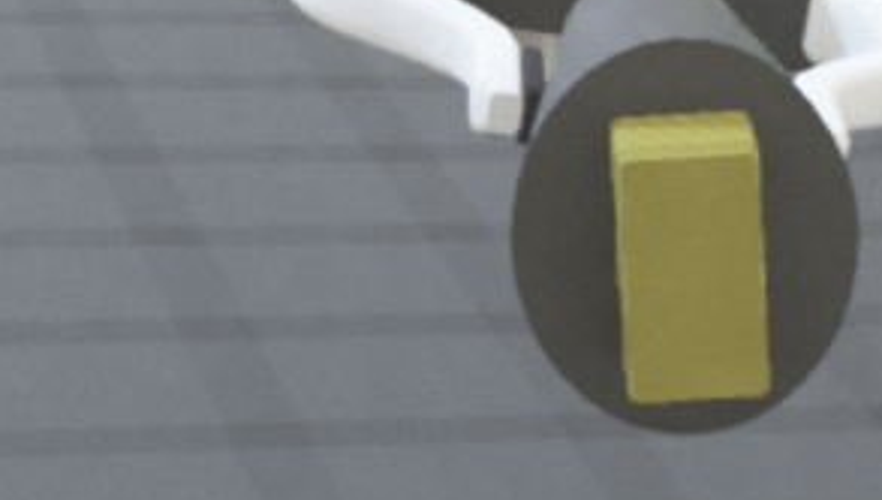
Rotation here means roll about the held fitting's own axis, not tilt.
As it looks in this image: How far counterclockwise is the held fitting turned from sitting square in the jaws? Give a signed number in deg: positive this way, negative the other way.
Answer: 12.4

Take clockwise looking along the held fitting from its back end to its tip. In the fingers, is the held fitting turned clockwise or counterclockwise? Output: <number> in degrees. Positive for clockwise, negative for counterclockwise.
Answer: 12.4

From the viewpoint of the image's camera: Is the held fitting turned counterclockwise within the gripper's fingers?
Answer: yes
